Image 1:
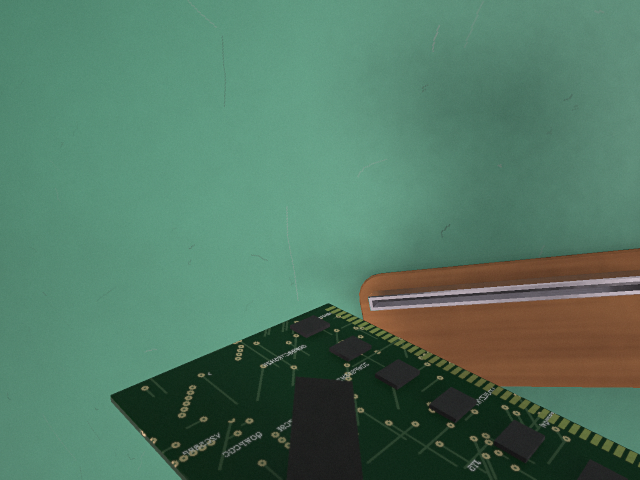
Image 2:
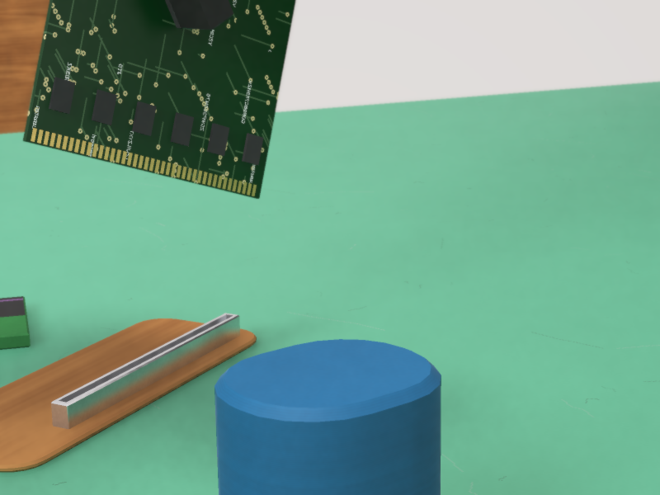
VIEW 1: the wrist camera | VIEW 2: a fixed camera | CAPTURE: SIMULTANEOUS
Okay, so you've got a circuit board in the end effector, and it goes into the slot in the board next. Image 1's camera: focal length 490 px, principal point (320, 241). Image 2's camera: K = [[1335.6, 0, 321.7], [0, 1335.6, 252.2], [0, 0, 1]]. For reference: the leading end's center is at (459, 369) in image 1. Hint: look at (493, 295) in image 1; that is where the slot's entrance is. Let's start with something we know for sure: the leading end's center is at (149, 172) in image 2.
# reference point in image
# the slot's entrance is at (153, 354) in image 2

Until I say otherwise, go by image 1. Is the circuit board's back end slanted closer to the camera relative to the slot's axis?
No
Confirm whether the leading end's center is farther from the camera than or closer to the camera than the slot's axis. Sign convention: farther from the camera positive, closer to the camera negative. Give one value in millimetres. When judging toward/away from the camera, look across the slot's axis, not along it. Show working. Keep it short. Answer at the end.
Image 1: leading end at (459, 369), slot at (493, 295)
Image 2: leading end at (149, 172), slot at (153, 354)
Let g be the gap along the axis, d the offset away from image 1's camera, and s the offset to the right in image 1
s ≈ -2.5 mm
In image 1 it looks 19.0 mm out along the axis: 0.33 g + 0.94 d + 0.02 s = 19.0
In image 2 it looks 52.3 mm out along the axis: 0.95 g + 0.28 d - 0.16 s = 52.3
Solving: g = 54.3 mm, d = 1.2 mm
So: +1.2
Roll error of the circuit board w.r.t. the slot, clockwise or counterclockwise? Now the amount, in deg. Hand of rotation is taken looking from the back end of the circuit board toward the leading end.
Clockwise, 19 deg
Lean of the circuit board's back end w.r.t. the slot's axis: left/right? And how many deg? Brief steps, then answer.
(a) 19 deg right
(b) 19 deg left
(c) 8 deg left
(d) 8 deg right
Leading end at (459, 369)
30 mm back along its center line: (381, 428)
If it were straight, that would be at (432, 443)
The difference has a component of 54.8 px left
At about 5.58 px/mm, that's 54.8 / 5.58 = 9.8 mm
Its back end leans asin(9.8 / 30) = 19° that way, so its leading end points right
So: b
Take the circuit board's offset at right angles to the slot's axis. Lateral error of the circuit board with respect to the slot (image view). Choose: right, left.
Left
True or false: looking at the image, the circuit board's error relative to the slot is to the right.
False
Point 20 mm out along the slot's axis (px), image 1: (487, 316)
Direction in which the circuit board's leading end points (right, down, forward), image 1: [0.70, -0.20, 0.69]
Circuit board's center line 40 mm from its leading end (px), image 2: (175, 36)
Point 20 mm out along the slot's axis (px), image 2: (150, 289)
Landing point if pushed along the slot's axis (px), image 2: (158, 351)
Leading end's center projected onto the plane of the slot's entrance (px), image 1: (485, 296)
